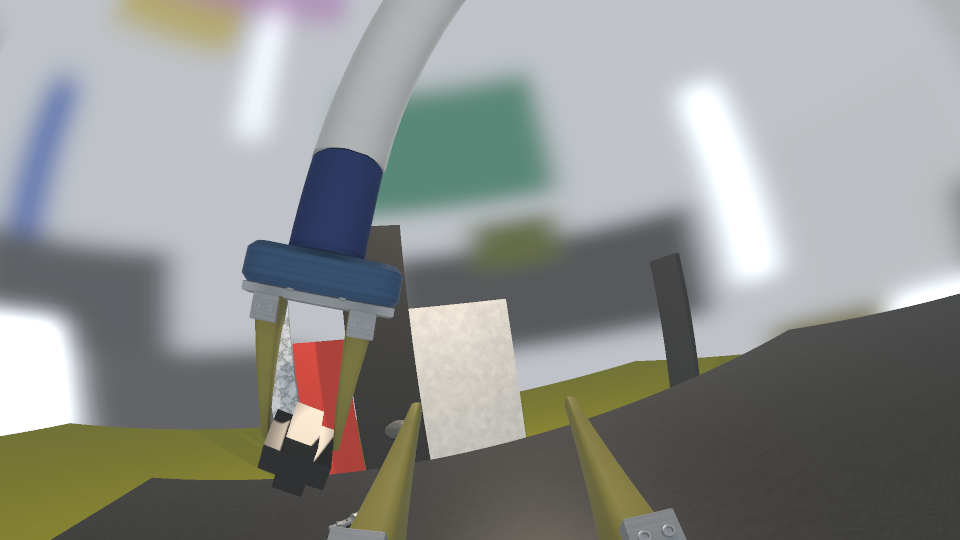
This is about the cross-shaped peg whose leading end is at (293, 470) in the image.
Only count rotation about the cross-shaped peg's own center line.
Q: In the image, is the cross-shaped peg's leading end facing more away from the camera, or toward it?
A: Toward
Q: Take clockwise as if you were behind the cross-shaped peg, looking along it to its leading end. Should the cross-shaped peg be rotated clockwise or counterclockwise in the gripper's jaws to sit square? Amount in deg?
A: 13° clockwise
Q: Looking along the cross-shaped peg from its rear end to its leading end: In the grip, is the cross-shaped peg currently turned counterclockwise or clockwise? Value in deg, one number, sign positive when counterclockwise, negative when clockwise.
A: 13
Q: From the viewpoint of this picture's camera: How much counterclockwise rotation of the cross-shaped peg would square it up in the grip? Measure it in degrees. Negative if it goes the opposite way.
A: 13
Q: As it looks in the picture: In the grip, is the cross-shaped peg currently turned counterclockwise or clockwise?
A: Clockwise
